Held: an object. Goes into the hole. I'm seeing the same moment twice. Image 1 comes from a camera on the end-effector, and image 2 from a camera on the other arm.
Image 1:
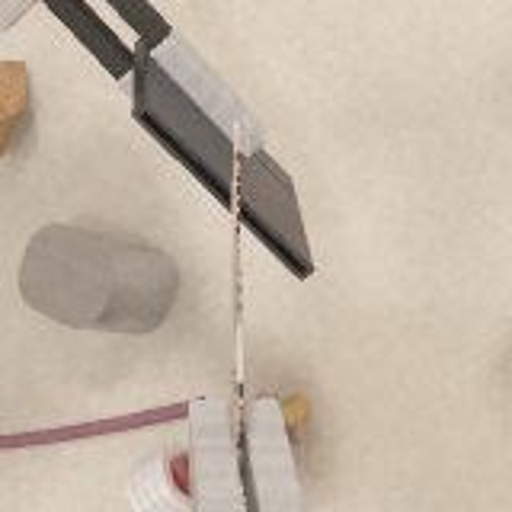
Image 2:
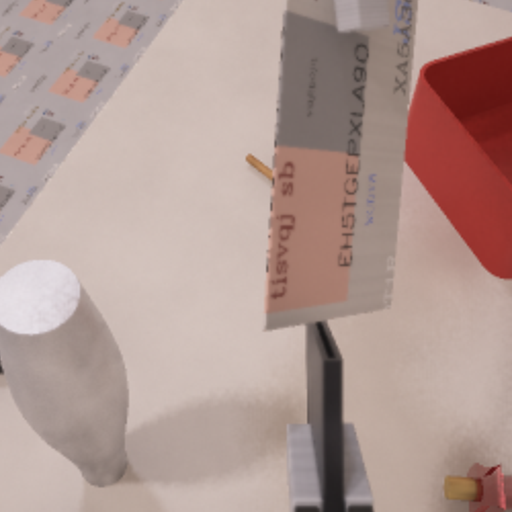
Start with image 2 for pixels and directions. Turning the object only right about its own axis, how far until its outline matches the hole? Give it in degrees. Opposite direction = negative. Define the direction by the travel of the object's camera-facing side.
42

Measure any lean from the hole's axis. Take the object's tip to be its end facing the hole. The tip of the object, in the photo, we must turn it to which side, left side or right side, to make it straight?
right

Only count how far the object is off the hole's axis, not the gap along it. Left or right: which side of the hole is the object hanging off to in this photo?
right

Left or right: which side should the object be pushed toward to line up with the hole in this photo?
left

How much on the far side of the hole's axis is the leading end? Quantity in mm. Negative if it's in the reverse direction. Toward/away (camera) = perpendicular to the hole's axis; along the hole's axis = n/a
7

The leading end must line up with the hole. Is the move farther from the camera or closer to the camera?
closer

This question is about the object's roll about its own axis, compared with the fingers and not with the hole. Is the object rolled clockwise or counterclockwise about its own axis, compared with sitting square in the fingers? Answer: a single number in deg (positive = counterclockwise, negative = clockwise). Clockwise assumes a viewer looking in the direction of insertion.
0

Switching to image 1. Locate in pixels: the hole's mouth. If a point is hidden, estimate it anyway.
[226, 195]

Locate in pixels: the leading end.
[233, 227]

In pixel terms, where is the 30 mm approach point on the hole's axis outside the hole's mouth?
[235, 264]

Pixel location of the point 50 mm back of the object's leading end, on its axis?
[235, 369]

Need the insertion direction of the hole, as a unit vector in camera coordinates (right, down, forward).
[0.02, -0.41, 0.91]

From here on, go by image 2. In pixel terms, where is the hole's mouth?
[321, 330]

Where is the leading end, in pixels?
[333, 318]

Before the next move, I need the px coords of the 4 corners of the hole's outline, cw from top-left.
[310, 310], [316, 310], [336, 357], [328, 358]

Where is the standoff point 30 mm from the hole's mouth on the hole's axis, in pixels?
[320, 210]

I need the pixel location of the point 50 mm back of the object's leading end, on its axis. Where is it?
[348, 123]

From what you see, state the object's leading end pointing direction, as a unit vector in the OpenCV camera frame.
[-0.06, 0.99, 0.13]

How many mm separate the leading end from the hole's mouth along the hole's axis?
2 mm

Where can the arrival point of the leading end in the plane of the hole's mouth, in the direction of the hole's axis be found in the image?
[333, 324]

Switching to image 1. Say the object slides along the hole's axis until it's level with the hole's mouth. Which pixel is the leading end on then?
[233, 223]
